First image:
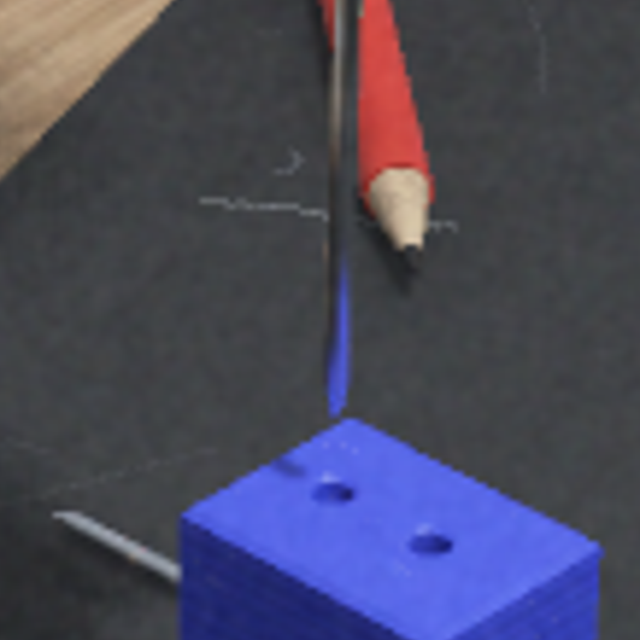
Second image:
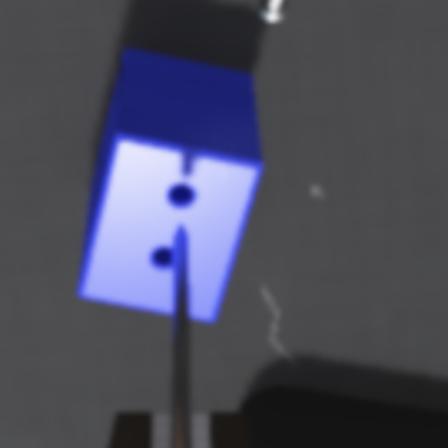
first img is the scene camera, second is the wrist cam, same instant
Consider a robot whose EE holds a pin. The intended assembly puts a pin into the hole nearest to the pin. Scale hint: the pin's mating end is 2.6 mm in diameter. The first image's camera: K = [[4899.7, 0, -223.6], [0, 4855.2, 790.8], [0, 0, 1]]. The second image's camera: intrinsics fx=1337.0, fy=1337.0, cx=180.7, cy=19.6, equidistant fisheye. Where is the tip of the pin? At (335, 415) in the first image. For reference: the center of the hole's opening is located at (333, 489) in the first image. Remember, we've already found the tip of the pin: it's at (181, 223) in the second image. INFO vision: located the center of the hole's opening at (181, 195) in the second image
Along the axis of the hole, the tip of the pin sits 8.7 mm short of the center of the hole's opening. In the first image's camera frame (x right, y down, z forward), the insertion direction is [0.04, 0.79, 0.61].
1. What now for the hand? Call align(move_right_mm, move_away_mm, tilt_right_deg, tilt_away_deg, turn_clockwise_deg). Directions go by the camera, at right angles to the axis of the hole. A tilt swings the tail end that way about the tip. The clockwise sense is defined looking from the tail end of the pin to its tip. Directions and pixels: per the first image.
align(0.0, 0.0, 0, 0, 0)
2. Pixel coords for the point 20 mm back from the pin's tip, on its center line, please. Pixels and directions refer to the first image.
(341, 239)
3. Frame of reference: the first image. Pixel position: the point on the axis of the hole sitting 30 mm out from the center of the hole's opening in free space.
(341, 226)
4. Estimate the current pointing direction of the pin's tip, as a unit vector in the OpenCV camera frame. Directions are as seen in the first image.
[0.04, 0.79, 0.61]
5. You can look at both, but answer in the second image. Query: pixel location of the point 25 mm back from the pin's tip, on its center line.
(181, 317)
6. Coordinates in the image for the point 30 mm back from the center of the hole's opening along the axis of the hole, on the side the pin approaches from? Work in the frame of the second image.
(181, 302)
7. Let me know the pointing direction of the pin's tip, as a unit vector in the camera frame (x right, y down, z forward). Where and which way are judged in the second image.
[0.00, -0.40, 0.92]
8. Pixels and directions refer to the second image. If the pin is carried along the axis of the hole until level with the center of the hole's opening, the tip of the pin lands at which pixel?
(181, 195)
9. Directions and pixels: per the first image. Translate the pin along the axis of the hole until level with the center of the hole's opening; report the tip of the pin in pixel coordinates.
(332, 489)
